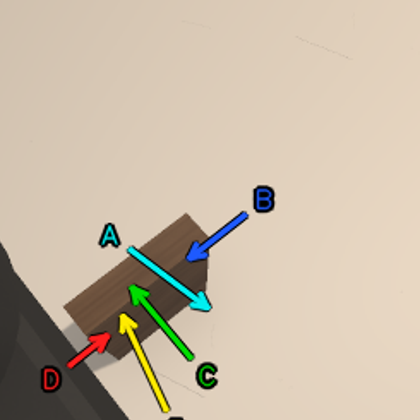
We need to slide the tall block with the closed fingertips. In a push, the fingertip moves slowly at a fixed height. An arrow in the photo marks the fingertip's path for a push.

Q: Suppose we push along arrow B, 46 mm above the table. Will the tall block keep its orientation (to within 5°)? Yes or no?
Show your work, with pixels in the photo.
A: The push goes from (244, 215) to (189, 258).
In the photo, it goes mostly left.
The center of mass is at (148, 296). Projected to the push's height, it's at (146, 292).
The push's line passes through the center of mass.
Pushing left, through the center of mass, slides it with almost no turn.
Answer: Yes
